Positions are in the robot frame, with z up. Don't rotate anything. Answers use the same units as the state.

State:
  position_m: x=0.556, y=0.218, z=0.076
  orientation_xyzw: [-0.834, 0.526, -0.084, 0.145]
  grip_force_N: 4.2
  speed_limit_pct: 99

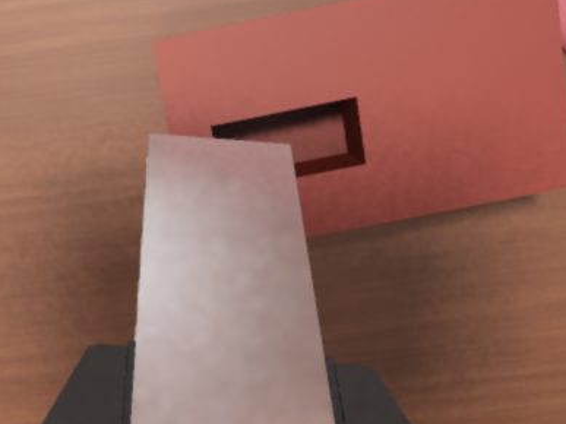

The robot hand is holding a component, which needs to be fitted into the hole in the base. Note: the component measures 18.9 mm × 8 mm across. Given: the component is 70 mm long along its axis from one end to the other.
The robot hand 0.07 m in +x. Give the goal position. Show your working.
Now at x=0.556, y=0.218, z=0.076
Move by x=0.070, y=0.000, z=0.000
x: 0.556 + 0.070 = 0.626
y: 0.218 + 0.000 = 0.218
z: 0.076 + 0.000 = 0.076
Answer: x=0.626, y=0.218, z=0.076
